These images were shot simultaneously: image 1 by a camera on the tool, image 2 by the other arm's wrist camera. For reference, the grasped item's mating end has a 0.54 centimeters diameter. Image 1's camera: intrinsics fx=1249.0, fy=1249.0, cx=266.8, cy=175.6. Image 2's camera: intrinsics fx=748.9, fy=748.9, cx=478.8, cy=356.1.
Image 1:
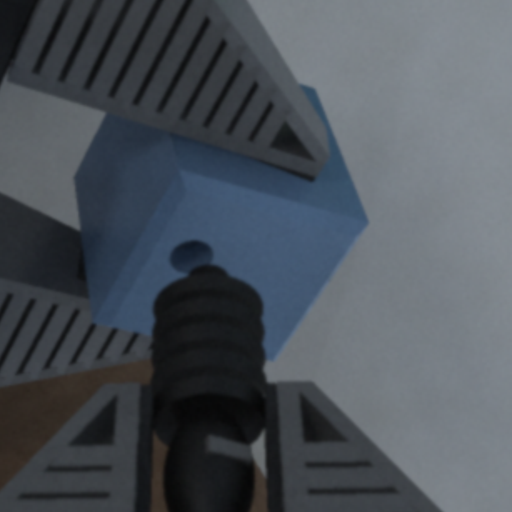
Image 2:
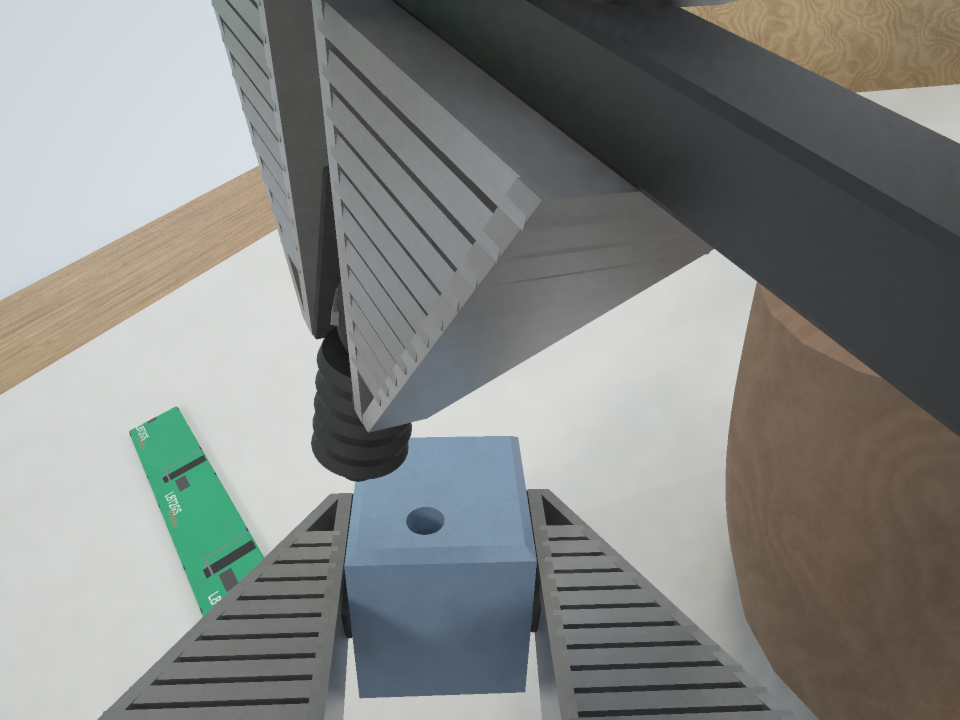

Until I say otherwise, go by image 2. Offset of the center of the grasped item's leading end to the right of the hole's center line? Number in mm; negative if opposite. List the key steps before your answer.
Tip at (357, 468), hole at (425, 520)
Gap along the axis ≈ 15.5 mm
Pushed straight in, it lands at (364, 544)
Its miss has a component of 62.3 px left
Scale that way ≈ 6.41 px/mm
Offset = 62.3 / 6.41 = 9.7 mm
Answer: -9.7
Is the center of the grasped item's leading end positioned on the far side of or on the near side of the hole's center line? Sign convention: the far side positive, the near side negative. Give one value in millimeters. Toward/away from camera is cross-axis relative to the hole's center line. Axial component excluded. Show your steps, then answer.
Image 2: tip at (357, 468), hole at (425, 520)
Image 1: tip at (208, 277), hole at (191, 257)
Let g be the gap along the axis, d the offset away from image 2's camera, and s the offset to the right in image 2
s ≈ -9.7 mm
In image 2 it looks 7.7 mm out along the axis: 0.7 g + 0.71 d + 0.04 s = 7.7
In image 1 it looks 1.4 mm across the axis (right is positive): 0.87 d - 0.5 s = 1.4
Solving: g = 15.6 mm, d = -4.0 mm
Answer: -4.0
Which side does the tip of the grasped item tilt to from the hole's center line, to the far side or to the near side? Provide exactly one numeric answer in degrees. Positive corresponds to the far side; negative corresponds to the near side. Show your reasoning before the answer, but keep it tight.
If it were straight, the grasped item would be seen about 49° from end-on
It's seen about 43° from end-on
Its tail end leans 49 - 43 = 6° to the near side, so its tip points to the far side
Answer: 6
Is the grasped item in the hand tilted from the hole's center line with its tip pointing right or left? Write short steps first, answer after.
Tip at (357, 468)
10 mm back along its center line: (363, 417)
If it were straight, that would be at (352, 412)
The difference has a component of 11.2 px right
At about 7.48 px/mm, that's 11.2 / 7.48 = 1.5 mm
Its tail end leans asin(1.5 / 10) = 9° that way, so its tip points left
Answer: Left
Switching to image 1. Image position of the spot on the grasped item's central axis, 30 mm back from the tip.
(209, 491)
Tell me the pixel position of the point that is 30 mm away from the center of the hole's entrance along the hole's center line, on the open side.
(229, 423)
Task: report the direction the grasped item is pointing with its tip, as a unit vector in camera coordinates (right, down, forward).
[-0.04, -0.70, 0.71]
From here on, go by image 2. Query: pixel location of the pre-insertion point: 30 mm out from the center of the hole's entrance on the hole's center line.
(421, 364)
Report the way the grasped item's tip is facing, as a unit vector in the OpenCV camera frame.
[-0.18, 0.77, 0.61]
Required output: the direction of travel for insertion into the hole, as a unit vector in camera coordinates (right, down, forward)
[-0.02, 0.84, 0.54]
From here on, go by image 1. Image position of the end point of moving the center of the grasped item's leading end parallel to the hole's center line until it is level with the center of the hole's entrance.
(189, 199)
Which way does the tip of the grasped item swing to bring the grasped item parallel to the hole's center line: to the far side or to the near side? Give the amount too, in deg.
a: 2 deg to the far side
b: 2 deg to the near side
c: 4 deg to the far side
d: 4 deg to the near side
c
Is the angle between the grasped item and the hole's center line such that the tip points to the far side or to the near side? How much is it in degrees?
Near side, 4 deg
